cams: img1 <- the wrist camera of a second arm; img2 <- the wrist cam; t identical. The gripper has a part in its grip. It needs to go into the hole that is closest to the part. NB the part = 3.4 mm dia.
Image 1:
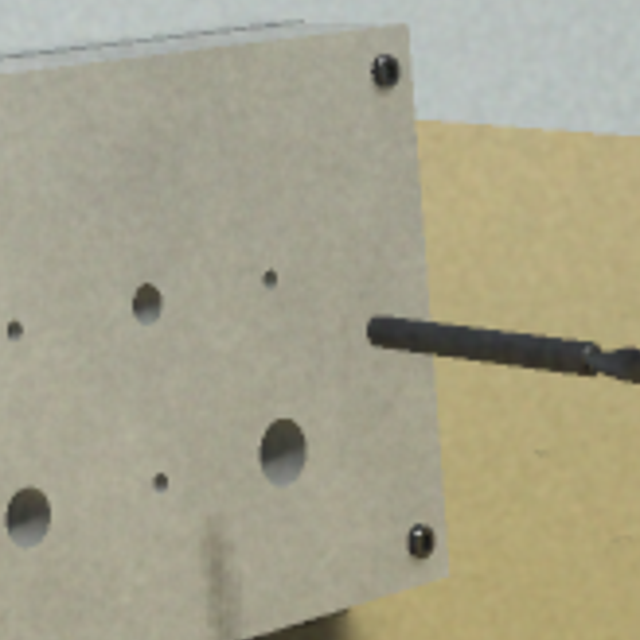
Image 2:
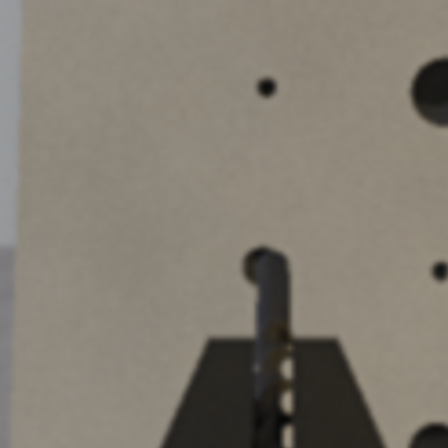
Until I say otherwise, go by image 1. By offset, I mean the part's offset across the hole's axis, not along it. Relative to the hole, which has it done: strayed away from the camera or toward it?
away
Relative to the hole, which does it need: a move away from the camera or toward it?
toward
